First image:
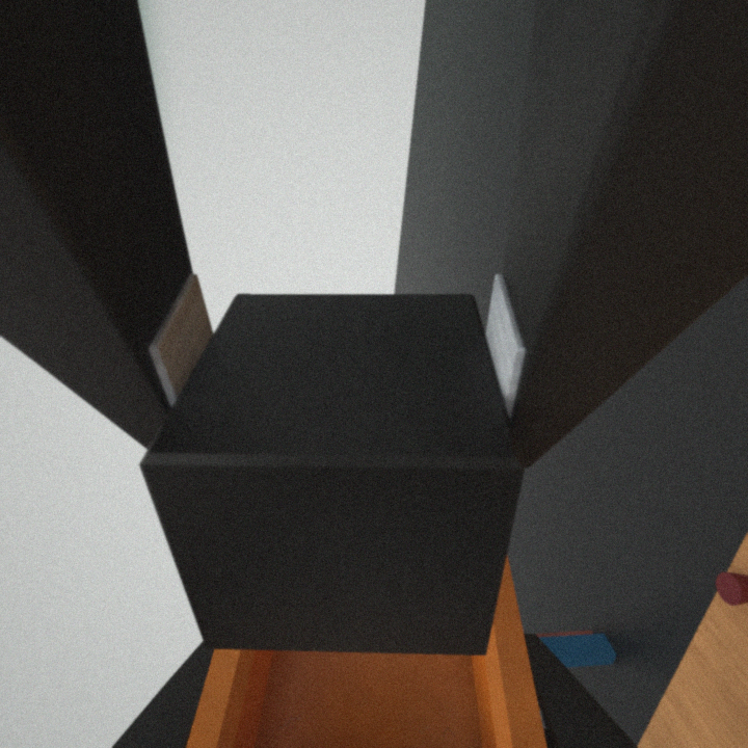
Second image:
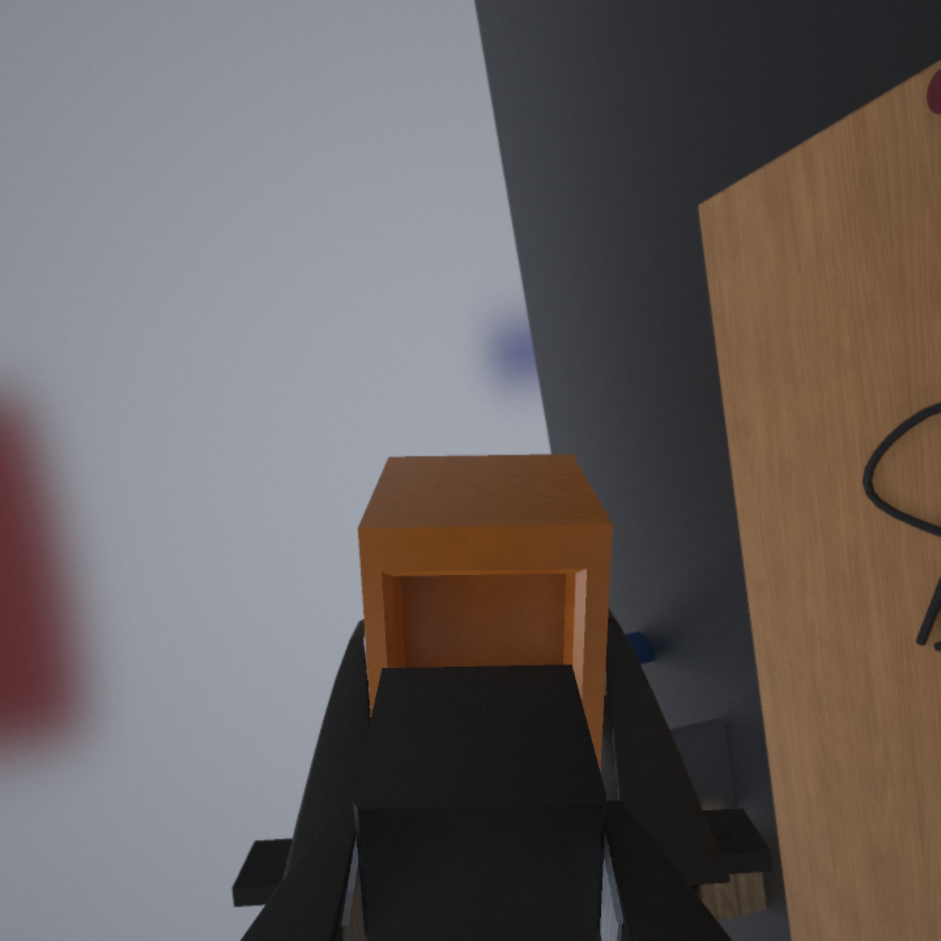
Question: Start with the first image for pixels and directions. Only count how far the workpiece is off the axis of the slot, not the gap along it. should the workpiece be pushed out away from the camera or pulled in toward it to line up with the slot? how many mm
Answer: pushed out away from the camera, 1 mm
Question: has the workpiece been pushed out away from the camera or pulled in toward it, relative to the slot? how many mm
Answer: pulled in toward the camera, 1 mm
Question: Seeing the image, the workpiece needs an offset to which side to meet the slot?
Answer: The right
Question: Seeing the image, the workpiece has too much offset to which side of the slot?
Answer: The left
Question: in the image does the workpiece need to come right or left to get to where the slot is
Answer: right
